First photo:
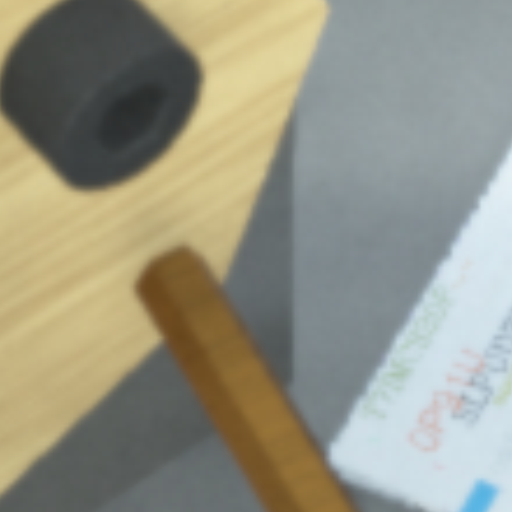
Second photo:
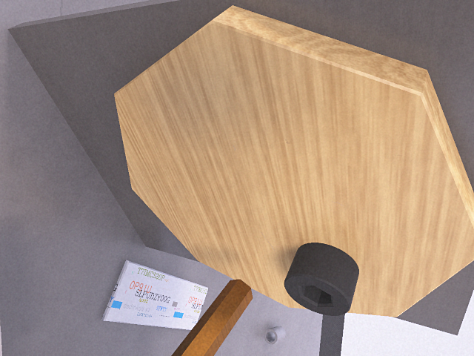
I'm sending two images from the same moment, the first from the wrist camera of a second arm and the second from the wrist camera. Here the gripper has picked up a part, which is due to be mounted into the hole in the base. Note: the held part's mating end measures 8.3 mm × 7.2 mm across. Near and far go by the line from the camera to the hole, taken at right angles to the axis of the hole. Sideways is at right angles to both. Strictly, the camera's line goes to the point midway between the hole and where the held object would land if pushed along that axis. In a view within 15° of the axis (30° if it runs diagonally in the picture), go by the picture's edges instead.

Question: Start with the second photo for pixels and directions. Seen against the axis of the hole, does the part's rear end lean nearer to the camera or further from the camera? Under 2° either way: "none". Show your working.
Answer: If it were straight, the part would be seen about 66° from end-on
It's seen about 60° from end-on
Its rear end leans 66 - 60 = 6° nearer to the camera, so its tip points further from the camera
Final answer: nearer

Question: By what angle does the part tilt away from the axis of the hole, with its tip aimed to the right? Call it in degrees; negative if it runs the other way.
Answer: 8

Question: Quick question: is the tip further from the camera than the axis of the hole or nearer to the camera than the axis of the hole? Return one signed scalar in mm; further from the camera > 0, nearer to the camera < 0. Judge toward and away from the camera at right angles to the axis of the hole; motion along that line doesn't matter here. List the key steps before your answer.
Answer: The second photo: tip at (242, 287), hole at (315, 296)
The first photo: tip at (165, 268), hole at (133, 122)
Let g be the gap along the axis, d the offset away from the second photo's camera, and s the offset to the right in the second photo
s ≈ -19.2 mm
In the second photo it looks 5.7 mm out along the axis: 0.88 g + 0.46 d + 0.05 s = 5.7
In the first photo it looks -7.9 mm across the axis (right is positive): 0.7 d + 0.72 s = -7.9
Solving: g = 3.1 mm, d = 8.5 mm
Final answer: 8.5

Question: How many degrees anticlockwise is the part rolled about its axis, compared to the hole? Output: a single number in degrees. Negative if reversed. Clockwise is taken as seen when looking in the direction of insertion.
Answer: 0

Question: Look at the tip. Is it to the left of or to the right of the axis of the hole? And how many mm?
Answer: 19.2 mm left

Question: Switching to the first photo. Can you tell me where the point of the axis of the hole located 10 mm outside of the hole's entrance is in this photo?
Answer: (194, 185)

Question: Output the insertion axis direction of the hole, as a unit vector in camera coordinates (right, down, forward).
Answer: [-0.61, -0.54, 0.57]

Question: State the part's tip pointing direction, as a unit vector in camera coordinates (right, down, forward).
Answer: [-0.48, -0.66, 0.58]

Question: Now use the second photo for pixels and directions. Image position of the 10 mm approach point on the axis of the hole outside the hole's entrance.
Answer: (303, 331)

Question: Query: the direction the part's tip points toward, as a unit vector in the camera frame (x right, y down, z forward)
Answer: [0.53, -0.51, 0.68]

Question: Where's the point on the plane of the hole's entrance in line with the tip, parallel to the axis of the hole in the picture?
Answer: (246, 278)

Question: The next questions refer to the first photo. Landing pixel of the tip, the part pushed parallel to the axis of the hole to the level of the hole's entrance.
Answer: (147, 248)

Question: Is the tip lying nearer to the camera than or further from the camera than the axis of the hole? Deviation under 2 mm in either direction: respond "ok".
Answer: further

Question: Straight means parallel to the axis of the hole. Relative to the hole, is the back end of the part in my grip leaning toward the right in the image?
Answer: No
